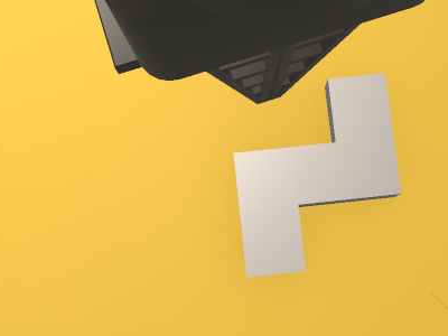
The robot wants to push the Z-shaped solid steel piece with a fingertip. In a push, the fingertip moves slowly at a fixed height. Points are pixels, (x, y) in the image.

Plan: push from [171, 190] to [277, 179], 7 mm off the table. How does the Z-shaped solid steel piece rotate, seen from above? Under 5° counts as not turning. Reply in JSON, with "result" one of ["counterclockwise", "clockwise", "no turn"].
{"result": "no turn"}
